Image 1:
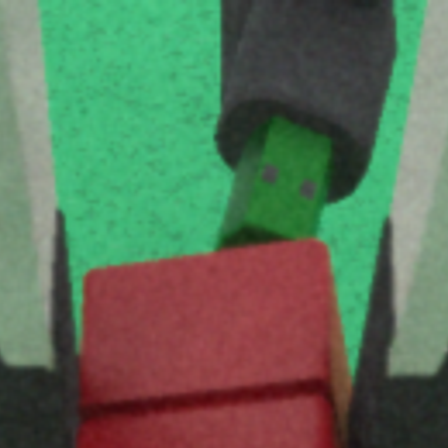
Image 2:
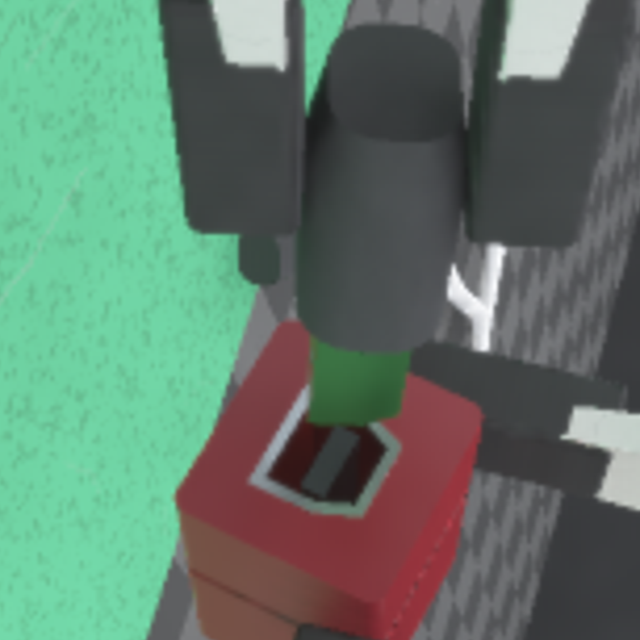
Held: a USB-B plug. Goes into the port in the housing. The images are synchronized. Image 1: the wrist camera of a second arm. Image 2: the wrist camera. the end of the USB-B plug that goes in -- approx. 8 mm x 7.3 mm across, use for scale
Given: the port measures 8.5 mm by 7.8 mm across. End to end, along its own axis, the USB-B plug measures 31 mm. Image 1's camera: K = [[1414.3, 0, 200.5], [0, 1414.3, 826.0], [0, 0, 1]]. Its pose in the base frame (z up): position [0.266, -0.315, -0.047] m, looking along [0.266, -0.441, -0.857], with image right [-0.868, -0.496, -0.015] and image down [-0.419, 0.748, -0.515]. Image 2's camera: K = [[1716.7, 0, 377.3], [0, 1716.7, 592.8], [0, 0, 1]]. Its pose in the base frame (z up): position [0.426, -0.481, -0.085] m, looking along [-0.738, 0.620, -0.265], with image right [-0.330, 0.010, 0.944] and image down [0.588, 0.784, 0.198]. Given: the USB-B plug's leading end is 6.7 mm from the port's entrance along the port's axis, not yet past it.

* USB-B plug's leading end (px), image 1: (262, 261)
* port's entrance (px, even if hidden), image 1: (223, 332)
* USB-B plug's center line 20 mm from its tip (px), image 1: (308, 85)
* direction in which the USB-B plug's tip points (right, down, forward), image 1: [-0.23, 0.92, -0.31]
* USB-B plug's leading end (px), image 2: (353, 387)
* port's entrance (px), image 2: (330, 456)
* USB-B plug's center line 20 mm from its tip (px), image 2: (378, 207)
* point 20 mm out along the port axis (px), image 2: (332, 338)
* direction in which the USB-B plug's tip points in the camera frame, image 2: [-0.10, 0.53, 0.84]
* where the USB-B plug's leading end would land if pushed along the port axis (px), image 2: (351, 425)
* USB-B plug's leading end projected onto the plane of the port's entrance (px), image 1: (262, 325)
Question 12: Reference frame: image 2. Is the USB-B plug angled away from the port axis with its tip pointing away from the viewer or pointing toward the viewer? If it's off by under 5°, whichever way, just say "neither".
toward
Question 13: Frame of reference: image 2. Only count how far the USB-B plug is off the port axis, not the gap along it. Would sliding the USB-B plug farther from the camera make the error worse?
Yes
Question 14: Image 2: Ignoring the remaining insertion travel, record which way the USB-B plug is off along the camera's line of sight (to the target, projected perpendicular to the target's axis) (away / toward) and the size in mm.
Away, 3 mm
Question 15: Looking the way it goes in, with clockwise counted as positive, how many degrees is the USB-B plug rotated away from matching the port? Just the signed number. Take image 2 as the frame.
-27
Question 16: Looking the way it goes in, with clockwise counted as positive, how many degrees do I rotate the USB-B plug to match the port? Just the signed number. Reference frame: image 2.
+27
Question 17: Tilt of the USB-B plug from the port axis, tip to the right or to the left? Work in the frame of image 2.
left
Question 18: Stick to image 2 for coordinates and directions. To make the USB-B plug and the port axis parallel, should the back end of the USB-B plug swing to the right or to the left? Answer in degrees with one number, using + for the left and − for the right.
4
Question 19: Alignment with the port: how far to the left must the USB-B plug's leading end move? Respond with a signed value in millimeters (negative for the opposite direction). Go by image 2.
2
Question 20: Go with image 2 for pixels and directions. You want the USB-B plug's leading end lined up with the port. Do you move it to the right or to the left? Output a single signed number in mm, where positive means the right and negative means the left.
-2
